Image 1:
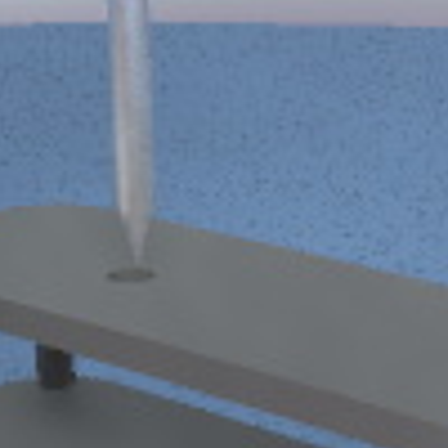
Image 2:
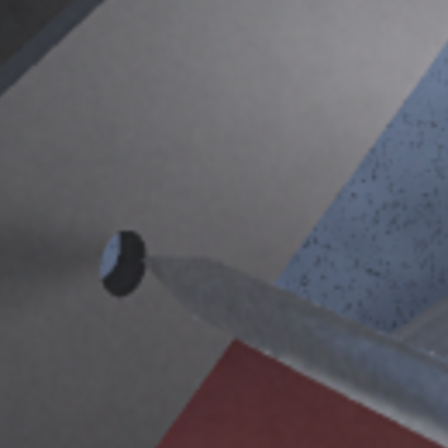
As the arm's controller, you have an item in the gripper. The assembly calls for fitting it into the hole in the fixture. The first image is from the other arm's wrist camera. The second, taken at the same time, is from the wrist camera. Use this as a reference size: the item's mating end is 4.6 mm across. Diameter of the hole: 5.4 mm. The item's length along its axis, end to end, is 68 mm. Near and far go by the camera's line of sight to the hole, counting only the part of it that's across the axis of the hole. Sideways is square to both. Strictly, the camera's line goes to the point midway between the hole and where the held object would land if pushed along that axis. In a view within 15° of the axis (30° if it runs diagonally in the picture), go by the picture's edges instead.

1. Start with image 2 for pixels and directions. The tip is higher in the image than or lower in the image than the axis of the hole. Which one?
higher
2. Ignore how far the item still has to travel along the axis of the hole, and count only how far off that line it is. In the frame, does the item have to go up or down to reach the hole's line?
It has to go down in the frame.
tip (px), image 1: (137, 262)
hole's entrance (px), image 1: (130, 275)
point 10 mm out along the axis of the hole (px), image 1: (127, 188)
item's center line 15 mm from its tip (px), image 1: (132, 130)
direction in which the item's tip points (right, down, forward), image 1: [0.06, 0.90, 0.43]
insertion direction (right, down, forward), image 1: [0.06, 0.90, 0.43]
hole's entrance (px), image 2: (124, 263)
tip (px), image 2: (146, 260)
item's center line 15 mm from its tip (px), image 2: (278, 323)
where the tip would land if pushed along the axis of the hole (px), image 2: (133, 254)
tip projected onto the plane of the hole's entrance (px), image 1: (137, 277)
